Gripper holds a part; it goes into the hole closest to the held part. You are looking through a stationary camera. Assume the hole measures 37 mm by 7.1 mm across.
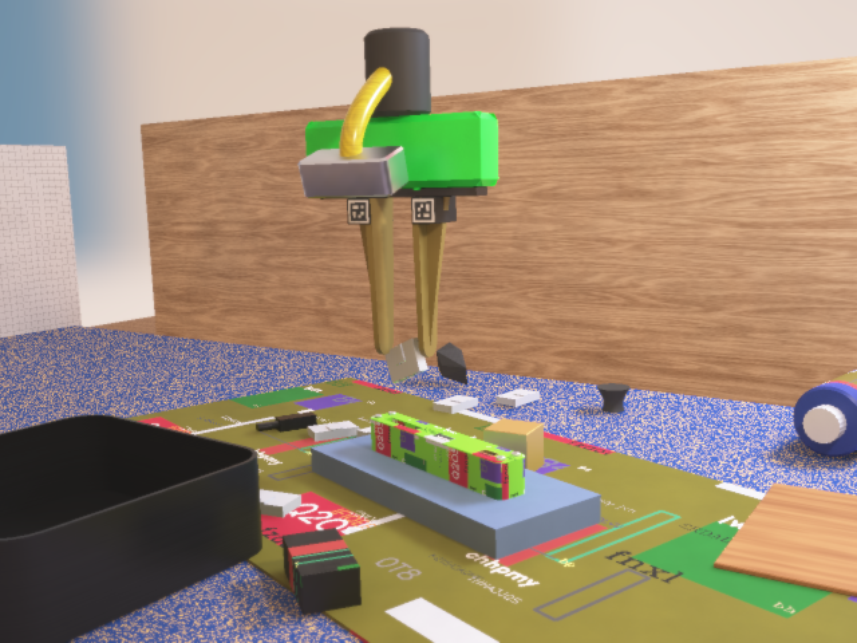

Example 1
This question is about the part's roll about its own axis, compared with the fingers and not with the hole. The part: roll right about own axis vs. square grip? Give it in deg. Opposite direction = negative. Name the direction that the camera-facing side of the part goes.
-31
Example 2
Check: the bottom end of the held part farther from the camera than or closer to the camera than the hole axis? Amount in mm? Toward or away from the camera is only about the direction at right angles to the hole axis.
Can't tell exactly from this view: probably between 2.0 mm closer and 13.0 mm farther. I'd look again from closer, or from another side.
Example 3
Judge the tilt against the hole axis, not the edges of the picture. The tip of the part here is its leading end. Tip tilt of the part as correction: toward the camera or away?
As correction, the tip should be tilted 18° away from the camera.
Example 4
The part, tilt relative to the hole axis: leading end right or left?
right
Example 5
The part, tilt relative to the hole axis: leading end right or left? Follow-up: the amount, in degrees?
right, 13 degrees
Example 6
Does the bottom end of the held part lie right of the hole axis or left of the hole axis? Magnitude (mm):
right, 5.5 mm
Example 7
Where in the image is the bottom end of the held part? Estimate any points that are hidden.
(409, 376)
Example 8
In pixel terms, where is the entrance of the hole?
(403, 423)
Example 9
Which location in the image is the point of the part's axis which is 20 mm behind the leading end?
(402, 349)
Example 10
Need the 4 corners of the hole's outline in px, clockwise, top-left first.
(383, 419), (392, 417), (423, 427), (414, 429)
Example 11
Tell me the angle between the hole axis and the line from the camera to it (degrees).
75 degrees
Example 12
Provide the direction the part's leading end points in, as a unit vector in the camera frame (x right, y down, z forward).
[0.26, 0.95, -0.15]
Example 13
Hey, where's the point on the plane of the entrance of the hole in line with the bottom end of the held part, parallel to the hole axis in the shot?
(411, 421)
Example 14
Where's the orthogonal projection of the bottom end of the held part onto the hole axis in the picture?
(401, 378)
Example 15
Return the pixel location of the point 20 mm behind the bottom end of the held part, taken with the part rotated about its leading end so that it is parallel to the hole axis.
(408, 348)
